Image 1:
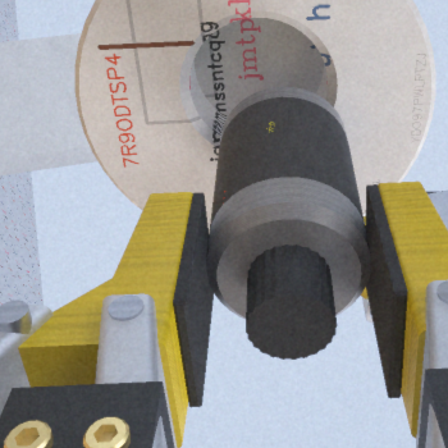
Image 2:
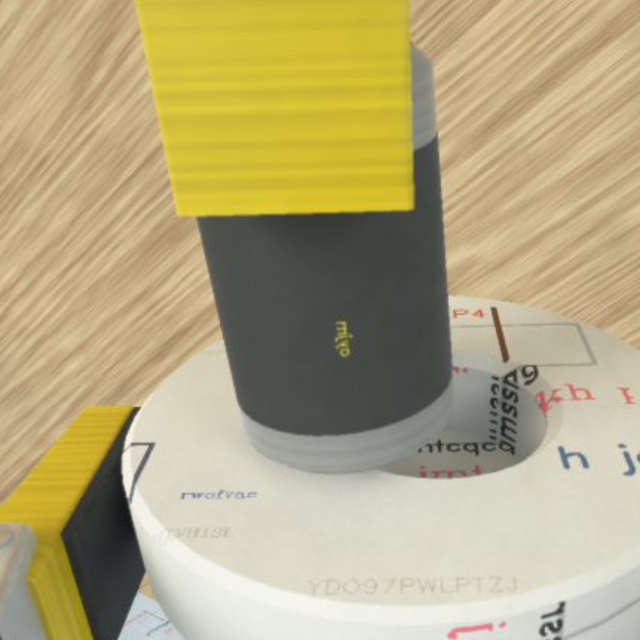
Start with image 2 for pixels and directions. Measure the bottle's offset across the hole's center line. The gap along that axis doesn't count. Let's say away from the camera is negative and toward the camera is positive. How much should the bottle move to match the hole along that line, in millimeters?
-5 mm
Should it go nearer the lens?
No
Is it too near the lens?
Yes
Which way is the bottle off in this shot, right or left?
It's off to the left.
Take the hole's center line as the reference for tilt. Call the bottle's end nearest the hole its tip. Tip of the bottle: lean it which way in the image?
Left
